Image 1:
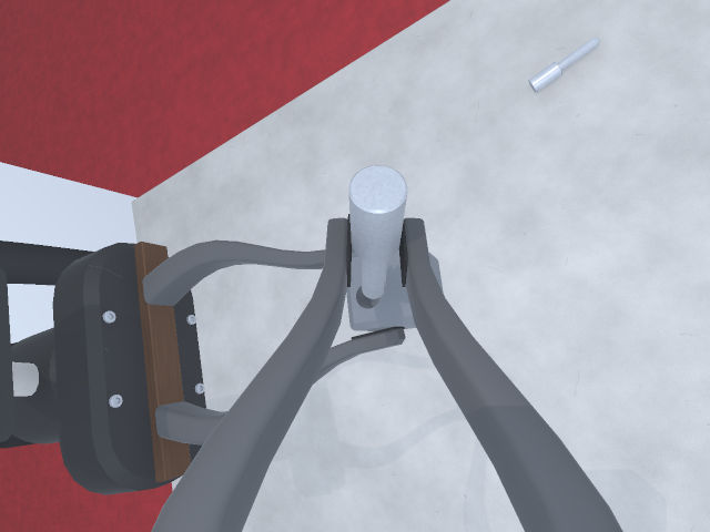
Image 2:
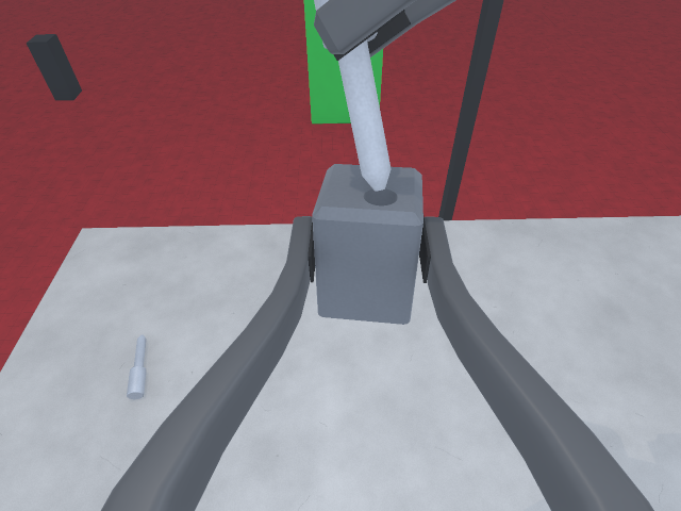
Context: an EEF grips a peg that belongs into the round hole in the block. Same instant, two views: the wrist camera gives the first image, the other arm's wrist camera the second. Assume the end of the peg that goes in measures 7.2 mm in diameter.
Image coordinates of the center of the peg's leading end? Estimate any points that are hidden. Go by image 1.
(373, 293)
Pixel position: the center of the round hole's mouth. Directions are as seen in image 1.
(367, 296)
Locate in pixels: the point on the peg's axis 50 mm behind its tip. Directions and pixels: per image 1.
(377, 205)
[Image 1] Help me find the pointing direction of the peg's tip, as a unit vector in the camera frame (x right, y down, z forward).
[0.01, 0.44, 0.90]
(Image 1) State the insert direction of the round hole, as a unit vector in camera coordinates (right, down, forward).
[0.36, 0.14, 0.92]
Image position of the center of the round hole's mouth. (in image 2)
(380, 196)
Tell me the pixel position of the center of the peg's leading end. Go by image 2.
(379, 189)
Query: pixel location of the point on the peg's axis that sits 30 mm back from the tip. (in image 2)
(354, 60)
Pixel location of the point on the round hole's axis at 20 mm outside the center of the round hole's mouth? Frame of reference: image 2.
(385, 115)
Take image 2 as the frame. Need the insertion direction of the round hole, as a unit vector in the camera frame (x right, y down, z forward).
[0.00, 0.78, 0.63]
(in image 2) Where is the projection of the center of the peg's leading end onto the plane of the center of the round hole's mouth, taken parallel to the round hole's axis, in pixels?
(379, 192)
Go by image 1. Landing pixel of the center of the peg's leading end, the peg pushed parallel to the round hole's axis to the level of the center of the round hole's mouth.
(373, 294)
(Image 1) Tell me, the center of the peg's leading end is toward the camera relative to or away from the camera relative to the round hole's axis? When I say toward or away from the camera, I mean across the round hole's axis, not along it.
toward
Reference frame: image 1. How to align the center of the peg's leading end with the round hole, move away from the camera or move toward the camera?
away
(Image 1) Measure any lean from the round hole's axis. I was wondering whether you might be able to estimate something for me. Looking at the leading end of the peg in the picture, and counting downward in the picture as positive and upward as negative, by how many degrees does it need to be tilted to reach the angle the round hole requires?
-22°
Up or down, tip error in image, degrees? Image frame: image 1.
Down 22°
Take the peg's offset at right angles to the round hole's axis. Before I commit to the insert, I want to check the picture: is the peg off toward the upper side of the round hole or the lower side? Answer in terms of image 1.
It's off toward the upper side in the picture.
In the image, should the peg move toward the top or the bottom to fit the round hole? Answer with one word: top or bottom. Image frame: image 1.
bottom
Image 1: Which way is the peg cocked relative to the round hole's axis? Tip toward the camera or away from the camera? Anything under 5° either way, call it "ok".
away
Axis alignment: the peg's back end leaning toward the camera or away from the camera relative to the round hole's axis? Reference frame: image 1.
toward
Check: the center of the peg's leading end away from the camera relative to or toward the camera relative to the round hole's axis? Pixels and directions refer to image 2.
away
